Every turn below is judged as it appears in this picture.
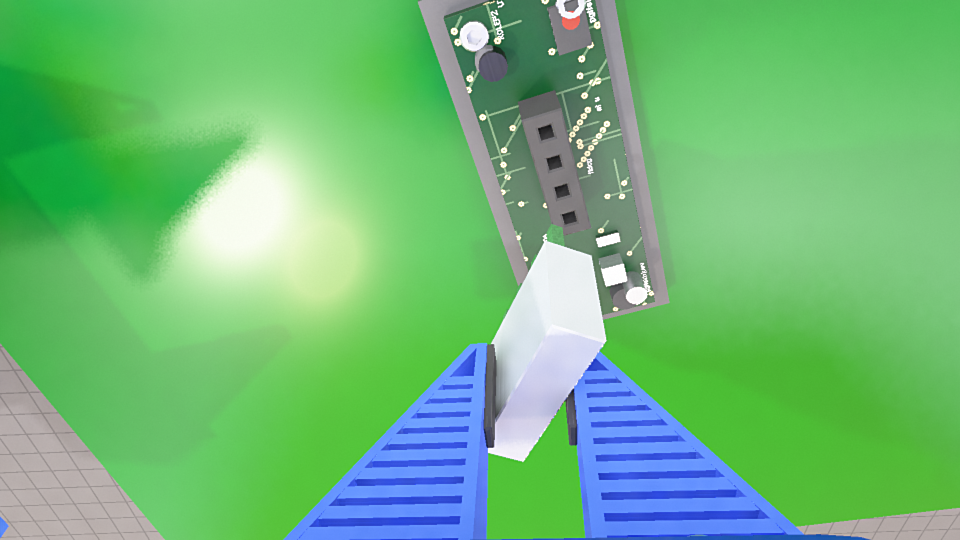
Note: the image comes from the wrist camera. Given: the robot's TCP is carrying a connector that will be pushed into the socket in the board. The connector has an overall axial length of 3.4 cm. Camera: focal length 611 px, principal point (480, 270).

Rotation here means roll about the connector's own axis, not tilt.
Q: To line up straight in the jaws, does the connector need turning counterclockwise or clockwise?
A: Counterclockwise
